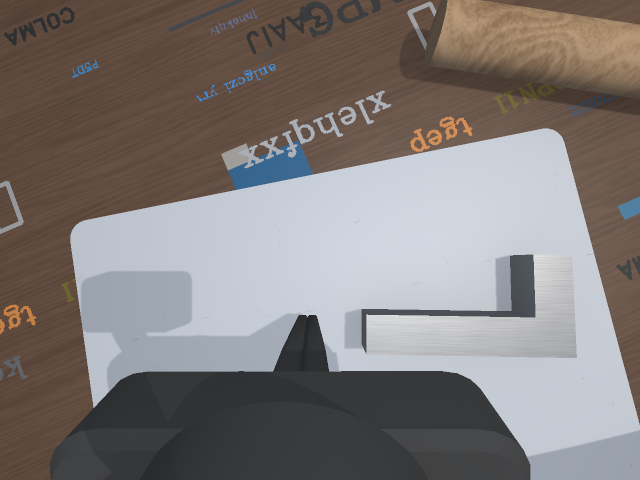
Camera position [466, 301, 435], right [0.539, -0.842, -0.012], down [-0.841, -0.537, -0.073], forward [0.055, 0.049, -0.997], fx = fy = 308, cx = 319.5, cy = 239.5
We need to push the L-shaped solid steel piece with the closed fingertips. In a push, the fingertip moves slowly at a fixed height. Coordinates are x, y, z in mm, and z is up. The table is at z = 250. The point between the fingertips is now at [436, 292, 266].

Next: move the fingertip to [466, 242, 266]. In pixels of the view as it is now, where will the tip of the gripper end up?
[415, 321]

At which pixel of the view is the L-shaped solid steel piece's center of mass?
[480, 320]

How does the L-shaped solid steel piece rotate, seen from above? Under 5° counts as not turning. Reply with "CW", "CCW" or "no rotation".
no rotation

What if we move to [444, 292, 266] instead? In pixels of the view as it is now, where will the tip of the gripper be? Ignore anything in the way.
[315, 306]

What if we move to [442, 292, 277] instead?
[312, 313]
